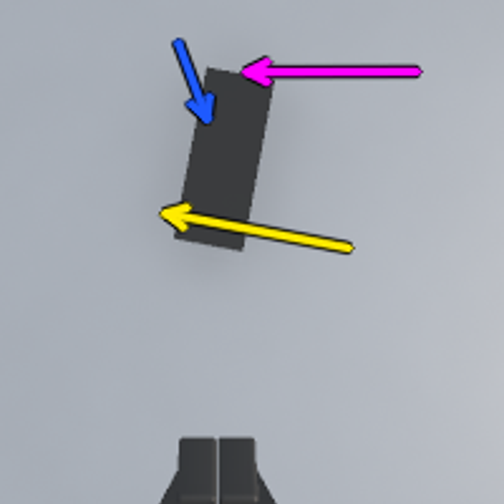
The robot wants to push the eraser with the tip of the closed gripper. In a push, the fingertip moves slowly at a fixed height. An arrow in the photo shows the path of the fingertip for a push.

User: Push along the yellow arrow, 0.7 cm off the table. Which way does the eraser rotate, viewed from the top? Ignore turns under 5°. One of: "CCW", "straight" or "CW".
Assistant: CW
